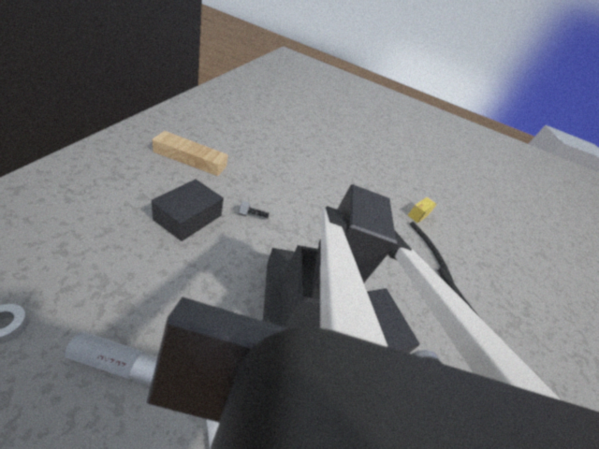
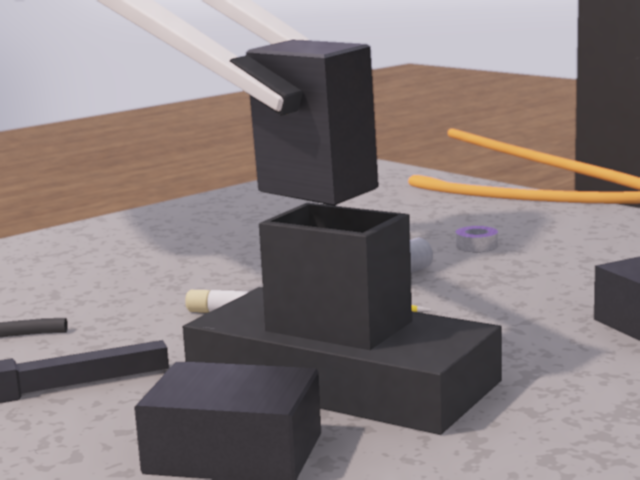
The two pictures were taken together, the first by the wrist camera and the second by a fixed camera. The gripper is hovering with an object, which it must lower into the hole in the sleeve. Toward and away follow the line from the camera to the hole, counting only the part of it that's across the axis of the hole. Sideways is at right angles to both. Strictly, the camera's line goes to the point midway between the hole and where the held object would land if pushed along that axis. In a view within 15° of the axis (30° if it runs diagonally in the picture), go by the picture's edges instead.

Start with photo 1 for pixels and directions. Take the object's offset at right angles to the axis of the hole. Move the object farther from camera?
Yes
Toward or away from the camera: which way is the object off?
Toward the camera
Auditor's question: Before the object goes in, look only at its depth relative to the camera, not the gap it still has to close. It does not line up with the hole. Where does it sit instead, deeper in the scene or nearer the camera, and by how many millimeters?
Nearer the camera, 1.5 mm
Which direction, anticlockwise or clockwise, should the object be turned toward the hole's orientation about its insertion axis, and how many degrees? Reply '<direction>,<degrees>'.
anticlockwise,10
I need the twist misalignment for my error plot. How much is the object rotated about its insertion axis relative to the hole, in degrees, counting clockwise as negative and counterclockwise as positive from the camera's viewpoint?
-10°
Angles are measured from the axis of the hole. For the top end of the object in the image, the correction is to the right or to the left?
left
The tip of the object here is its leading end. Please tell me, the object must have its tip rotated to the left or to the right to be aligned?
To the right.
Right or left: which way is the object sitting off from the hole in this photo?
right
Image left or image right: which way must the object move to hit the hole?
Image left
